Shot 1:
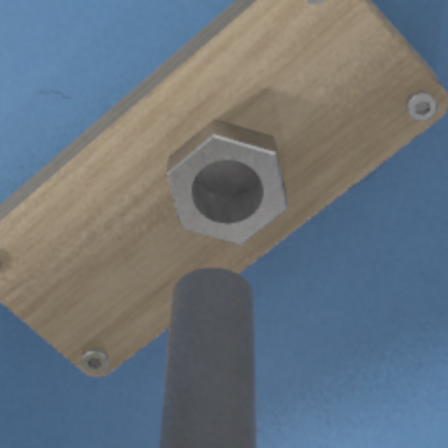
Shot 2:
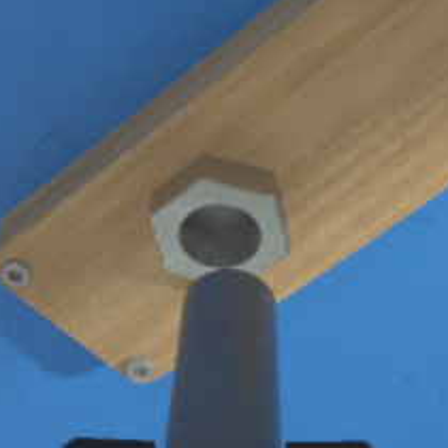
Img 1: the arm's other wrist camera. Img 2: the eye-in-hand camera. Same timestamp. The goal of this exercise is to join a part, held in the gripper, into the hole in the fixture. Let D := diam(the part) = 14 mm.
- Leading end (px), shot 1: [212, 296]
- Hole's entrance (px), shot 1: [227, 192]
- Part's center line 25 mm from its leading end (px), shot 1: [208, 434]
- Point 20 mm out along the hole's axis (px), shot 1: [226, 250]
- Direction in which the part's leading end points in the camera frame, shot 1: [0.00, -0.50, 0.86]
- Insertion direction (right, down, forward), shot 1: [0.00, -0.31, 0.95]
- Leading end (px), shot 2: [229, 308]
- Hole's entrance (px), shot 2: [219, 236]
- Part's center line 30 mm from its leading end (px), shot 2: [224, 428]
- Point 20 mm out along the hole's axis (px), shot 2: [216, 315]
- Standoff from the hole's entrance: 24.9 mm
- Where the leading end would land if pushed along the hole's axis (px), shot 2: [232, 210]
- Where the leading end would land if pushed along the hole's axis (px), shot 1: [216, 218]
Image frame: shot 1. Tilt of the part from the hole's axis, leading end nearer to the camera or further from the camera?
Nearer
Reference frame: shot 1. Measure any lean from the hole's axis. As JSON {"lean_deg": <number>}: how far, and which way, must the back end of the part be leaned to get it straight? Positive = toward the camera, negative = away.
{"lean_deg": 11.9}
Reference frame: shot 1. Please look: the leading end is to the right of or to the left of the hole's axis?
Left
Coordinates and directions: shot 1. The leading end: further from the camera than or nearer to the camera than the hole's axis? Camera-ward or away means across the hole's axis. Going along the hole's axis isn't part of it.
Further
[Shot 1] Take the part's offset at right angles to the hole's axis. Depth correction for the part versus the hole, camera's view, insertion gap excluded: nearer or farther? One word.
nearer
